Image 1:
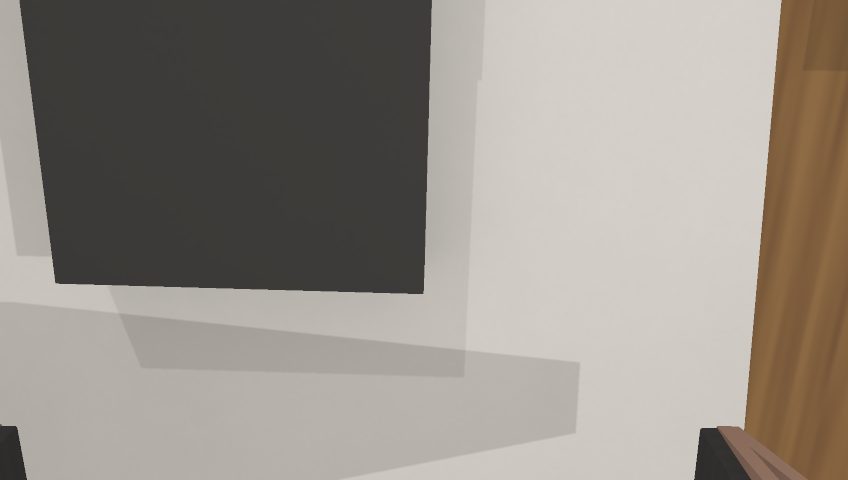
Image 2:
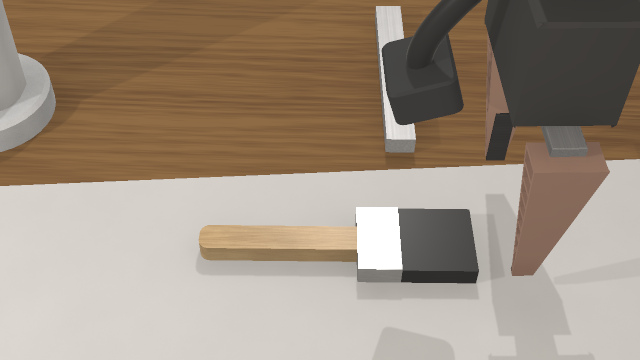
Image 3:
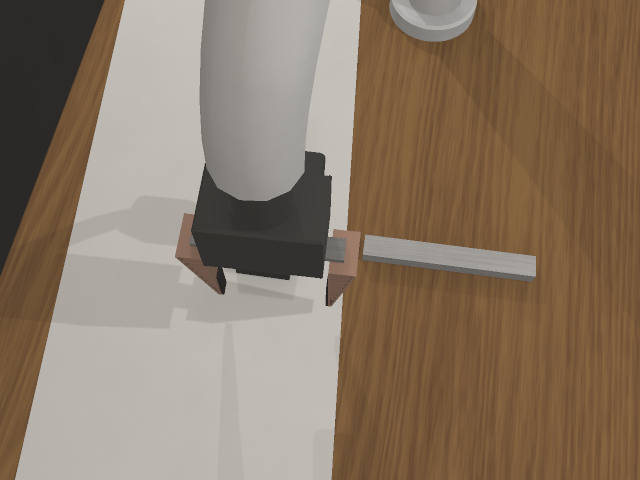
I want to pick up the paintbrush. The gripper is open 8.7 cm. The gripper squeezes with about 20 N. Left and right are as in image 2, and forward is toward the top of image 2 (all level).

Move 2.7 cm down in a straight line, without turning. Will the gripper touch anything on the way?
Yes
